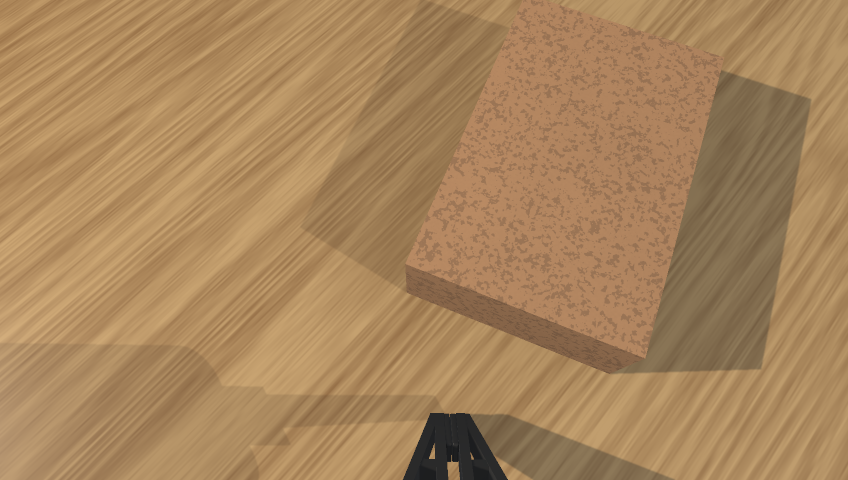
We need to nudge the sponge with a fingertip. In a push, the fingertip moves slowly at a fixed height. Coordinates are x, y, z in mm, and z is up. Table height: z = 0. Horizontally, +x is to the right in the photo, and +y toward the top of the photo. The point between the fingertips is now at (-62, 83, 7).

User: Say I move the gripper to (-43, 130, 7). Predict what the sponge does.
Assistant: It slides along with almost no turn.

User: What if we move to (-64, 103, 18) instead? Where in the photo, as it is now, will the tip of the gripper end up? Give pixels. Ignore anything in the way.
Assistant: (443, 347)

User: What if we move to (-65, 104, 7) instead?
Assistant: (436, 350)

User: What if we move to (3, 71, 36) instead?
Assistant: (720, 468)

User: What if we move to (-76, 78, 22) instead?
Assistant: (400, 436)
